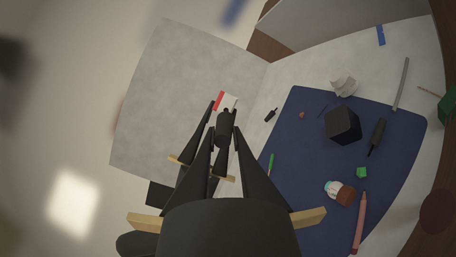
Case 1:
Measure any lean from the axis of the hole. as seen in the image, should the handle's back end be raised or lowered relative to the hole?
it should be raised.
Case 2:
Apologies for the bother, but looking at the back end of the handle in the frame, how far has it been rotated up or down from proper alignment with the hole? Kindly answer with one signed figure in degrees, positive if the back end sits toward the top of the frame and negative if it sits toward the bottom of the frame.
-19.4°
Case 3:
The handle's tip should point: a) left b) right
a
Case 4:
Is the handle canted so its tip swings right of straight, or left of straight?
Right
